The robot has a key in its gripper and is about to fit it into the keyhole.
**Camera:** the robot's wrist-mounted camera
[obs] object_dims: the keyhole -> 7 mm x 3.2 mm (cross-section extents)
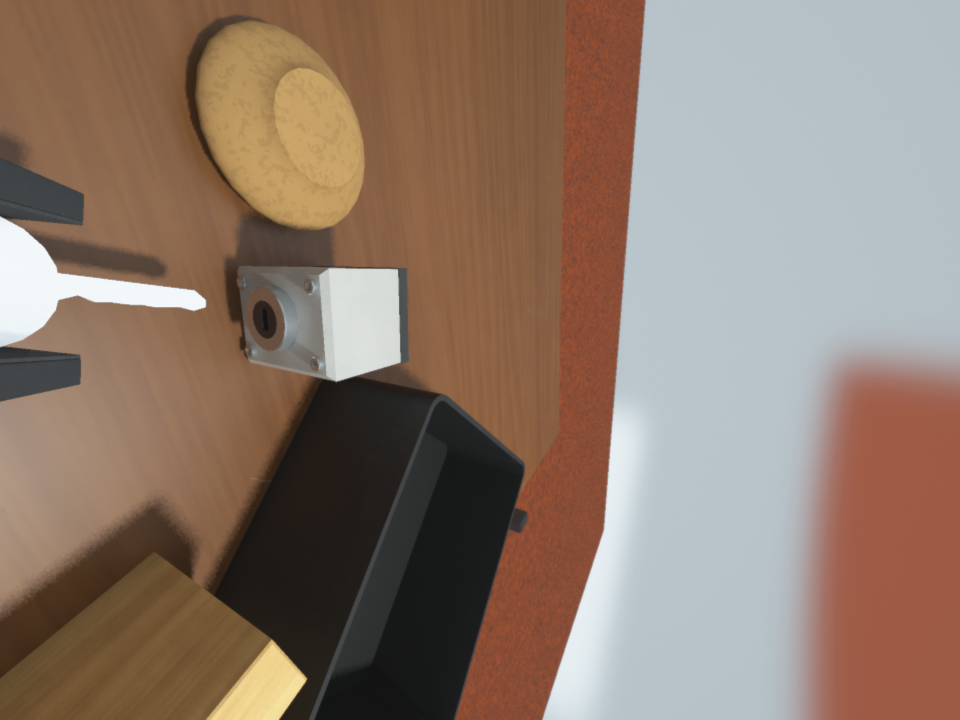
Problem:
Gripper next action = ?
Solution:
Tilt the key's rear end 9.5 deg down in the image and 5.2 deg away from the camera, pivoting on its tip. Move the key 6.5 mm down in the image. Then push it straight in.
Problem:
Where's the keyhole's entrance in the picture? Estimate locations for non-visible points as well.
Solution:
[264, 319]
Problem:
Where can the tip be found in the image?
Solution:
[202, 303]
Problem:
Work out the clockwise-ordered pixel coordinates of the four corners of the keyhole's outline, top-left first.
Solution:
[260, 308], [266, 309], [268, 331], [262, 330]
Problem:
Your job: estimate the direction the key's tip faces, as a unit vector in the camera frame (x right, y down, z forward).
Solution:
[0.42, -0.03, 0.91]
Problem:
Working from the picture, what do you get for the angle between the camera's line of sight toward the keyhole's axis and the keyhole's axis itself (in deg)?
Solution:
58.0 deg
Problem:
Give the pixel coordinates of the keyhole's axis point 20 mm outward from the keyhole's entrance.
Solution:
[196, 327]
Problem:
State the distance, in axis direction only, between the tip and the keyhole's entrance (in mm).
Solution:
17.3 mm
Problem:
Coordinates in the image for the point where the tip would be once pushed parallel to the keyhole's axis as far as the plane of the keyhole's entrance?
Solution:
[261, 299]
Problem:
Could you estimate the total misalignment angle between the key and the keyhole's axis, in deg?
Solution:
10.9 deg
